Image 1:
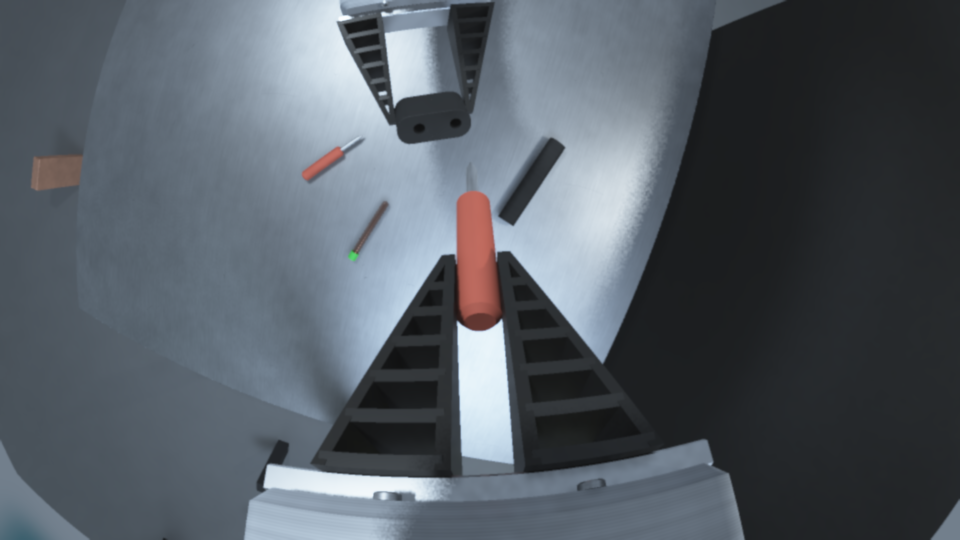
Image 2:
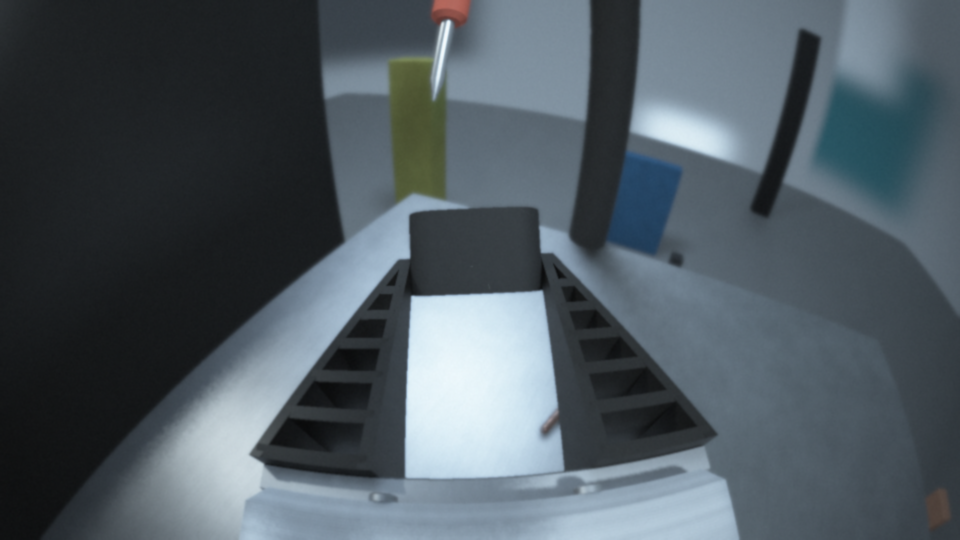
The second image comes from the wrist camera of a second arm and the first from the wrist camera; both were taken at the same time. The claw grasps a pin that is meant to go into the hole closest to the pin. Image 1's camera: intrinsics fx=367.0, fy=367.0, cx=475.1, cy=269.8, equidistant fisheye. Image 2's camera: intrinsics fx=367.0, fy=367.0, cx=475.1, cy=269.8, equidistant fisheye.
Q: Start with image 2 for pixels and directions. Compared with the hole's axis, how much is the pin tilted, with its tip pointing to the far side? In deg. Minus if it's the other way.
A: 8
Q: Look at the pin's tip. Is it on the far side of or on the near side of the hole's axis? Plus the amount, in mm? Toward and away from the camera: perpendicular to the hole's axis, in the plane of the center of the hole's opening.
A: 1 mm to the near side
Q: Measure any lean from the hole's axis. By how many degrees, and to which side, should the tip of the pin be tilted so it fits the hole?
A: 9° to the right
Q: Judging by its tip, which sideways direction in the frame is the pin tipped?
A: Left
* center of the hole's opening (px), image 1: (455, 123)
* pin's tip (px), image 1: (470, 162)
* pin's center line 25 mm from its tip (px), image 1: (472, 193)
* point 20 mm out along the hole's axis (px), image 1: (463, 142)
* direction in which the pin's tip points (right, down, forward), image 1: [-0.04, -0.72, 0.69]
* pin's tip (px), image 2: (433, 100)
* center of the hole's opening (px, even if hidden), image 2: (436, 214)
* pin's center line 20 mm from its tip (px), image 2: (443, 48)
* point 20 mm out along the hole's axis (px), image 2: (434, 152)
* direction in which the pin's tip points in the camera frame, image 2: [-0.14, 0.98, 0.11]
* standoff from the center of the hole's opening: 38 mm
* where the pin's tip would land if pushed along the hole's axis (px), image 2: (435, 213)
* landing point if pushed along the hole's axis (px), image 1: (455, 122)
